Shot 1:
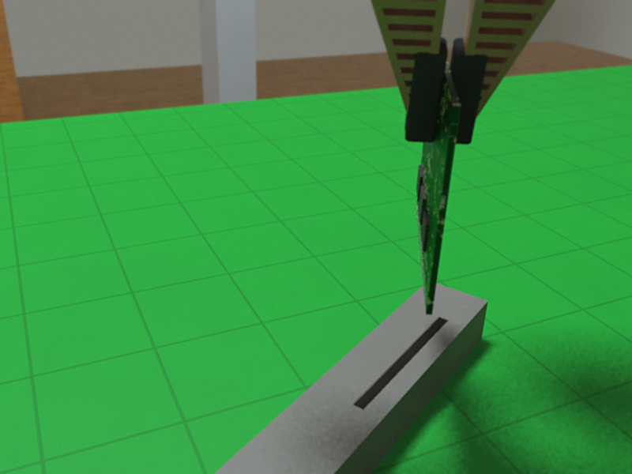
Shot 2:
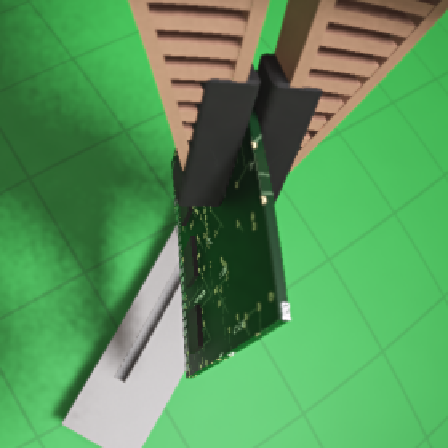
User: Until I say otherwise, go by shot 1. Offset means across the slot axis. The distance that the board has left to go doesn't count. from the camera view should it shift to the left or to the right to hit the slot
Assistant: to the left
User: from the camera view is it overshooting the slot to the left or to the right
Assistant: to the right
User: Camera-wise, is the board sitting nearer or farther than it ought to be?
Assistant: nearer
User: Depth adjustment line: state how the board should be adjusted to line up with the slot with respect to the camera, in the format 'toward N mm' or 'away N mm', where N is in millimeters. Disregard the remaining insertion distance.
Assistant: away 1.1 mm
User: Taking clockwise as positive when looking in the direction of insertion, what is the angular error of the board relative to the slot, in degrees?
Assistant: -30°
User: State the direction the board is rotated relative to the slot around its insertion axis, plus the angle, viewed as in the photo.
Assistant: counterclockwise, 30°
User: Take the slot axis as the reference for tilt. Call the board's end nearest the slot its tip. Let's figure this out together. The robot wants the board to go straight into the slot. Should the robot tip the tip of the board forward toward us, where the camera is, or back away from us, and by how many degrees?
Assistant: Forward toward us, 4 degrees.
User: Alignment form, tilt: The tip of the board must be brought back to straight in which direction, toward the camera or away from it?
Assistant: The tip must be brought back 4° toward the camera.
